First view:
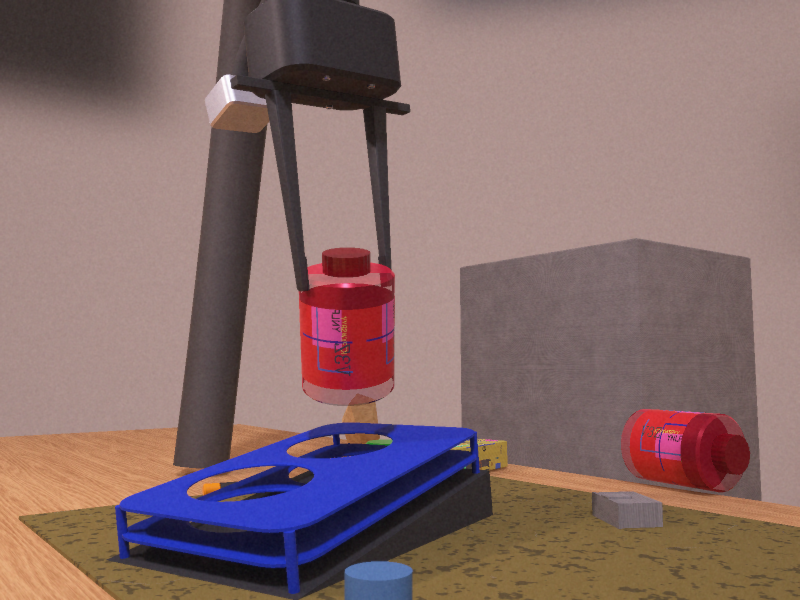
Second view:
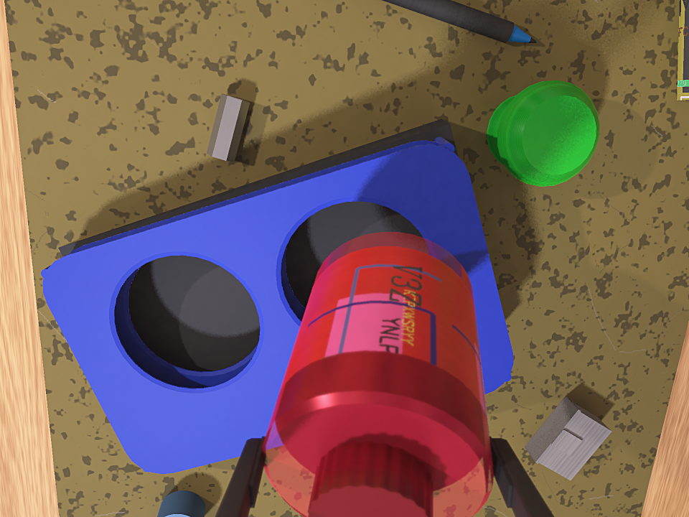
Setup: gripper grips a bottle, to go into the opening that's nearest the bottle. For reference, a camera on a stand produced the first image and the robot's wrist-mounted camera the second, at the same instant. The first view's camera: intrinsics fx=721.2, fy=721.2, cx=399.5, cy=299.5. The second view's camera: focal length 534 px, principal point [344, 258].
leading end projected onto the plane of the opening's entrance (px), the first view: [352, 438]
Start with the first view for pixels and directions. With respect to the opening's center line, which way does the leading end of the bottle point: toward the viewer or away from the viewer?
away
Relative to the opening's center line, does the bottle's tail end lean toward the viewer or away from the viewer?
toward
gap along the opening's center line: 33.3 mm
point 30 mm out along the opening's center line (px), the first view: [335, 396]
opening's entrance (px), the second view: [356, 276]
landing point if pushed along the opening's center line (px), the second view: [387, 268]
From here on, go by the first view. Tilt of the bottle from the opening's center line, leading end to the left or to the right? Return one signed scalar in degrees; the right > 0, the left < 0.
-3.2
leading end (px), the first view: [348, 387]
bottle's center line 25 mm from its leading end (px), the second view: [387, 341]
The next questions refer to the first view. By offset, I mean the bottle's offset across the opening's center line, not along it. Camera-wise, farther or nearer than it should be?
Farther
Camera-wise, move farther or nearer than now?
Nearer
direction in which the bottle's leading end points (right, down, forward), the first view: [0.00, 0.96, 0.29]
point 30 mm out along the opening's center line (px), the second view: [356, 304]
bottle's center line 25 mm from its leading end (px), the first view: [348, 351]
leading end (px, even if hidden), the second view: [392, 298]
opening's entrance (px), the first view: [339, 443]
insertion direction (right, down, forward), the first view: [0.08, 1.00, 0.04]
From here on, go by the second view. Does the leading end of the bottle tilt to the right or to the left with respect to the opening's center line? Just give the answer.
right
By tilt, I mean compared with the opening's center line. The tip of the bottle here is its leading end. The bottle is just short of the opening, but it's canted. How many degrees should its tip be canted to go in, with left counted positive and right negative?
+7.1°
